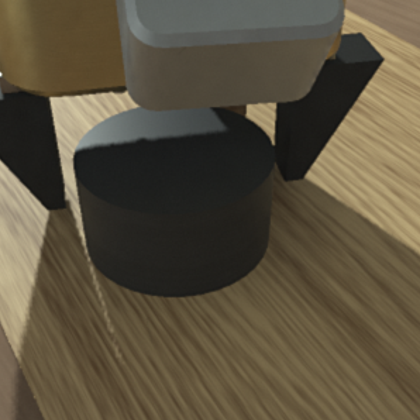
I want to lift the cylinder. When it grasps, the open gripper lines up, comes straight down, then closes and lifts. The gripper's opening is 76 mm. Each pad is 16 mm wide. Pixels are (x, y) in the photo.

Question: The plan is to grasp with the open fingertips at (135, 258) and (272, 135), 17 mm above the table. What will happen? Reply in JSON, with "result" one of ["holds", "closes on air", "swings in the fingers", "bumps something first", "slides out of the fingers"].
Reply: {"result": "holds"}
